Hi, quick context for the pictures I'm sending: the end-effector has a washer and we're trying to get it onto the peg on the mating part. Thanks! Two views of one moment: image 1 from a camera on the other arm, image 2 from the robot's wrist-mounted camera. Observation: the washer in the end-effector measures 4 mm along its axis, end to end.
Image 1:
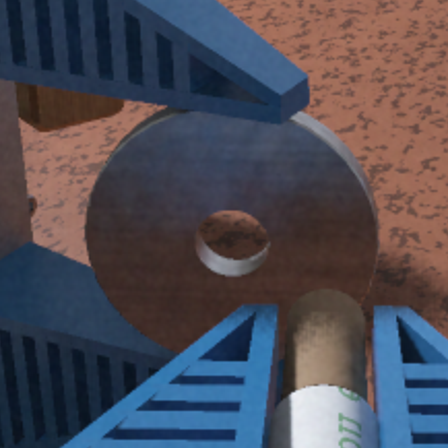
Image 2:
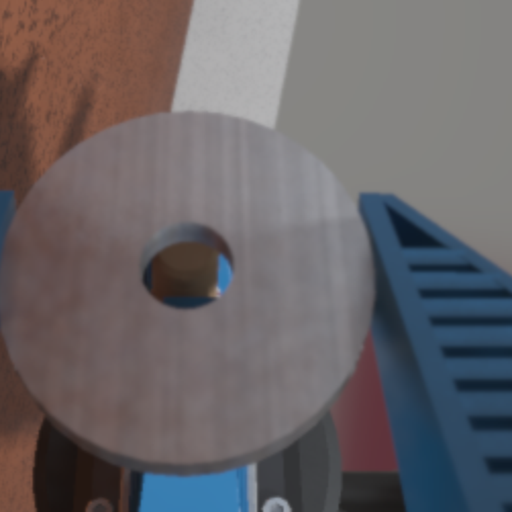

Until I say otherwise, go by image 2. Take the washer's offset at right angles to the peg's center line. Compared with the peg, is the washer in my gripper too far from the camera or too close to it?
It's too close to the camera.

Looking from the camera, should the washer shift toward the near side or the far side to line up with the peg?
Far side

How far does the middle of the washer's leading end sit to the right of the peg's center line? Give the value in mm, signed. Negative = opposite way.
0.2

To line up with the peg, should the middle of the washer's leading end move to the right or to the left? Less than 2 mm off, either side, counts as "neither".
neither

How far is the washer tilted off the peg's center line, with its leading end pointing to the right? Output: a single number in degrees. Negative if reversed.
1

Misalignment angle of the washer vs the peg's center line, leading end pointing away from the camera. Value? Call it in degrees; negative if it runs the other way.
-1
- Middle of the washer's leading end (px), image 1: (231, 243)
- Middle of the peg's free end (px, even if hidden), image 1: (325, 317)
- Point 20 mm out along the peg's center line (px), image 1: (327, 232)
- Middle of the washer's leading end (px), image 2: (187, 282)
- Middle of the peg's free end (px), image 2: (185, 243)
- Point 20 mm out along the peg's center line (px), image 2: (186, 163)
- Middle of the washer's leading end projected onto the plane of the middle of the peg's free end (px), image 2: (186, 340)
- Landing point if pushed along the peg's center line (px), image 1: (218, 314)
